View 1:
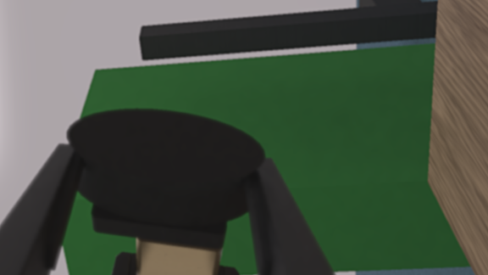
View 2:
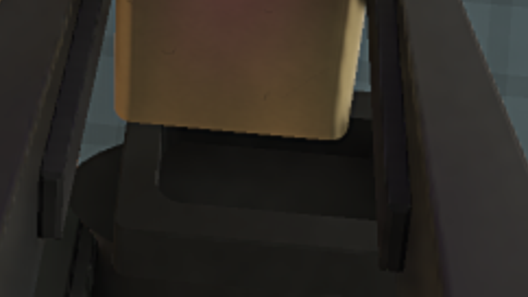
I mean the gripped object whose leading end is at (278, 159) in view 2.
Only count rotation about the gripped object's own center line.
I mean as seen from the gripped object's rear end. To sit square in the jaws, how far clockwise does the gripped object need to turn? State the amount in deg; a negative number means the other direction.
-4
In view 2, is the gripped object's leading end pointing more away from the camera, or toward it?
toward
